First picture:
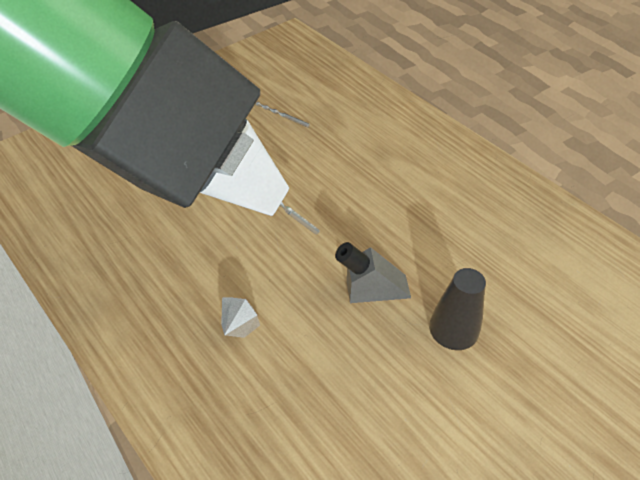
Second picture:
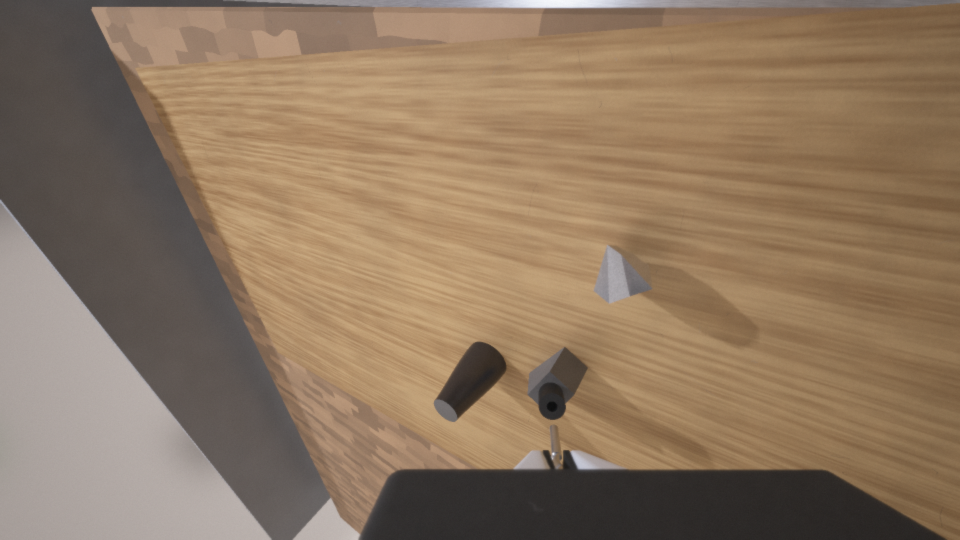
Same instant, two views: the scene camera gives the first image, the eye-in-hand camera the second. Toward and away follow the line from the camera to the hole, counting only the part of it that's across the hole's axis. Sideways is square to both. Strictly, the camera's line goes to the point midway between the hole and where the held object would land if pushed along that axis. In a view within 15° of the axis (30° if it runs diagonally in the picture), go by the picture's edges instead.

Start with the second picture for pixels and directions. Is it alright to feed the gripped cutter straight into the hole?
Yes. It's lined up and straight, so guide it straight in.
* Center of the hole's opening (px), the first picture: [343, 251]
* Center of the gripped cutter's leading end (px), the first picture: [317, 232]
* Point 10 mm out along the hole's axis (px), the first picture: [333, 243]
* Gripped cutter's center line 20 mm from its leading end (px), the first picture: [293, 214]
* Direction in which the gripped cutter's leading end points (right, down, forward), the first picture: [0.63, 0.46, 0.63]
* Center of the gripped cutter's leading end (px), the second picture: [553, 428]
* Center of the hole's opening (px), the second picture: [552, 406]
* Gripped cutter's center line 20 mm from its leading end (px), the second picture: [556, 452]
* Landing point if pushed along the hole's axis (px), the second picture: [551, 406]
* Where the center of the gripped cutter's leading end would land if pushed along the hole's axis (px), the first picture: [344, 252]
